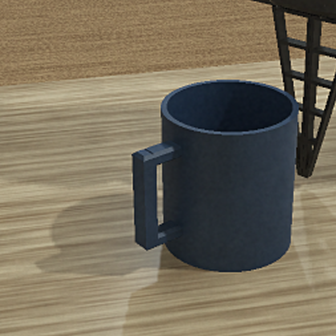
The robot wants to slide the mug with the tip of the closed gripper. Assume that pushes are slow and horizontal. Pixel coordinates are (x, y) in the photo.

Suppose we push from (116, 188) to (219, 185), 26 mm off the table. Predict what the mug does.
It slides, and turns clockwise by about 35° (seen from above).
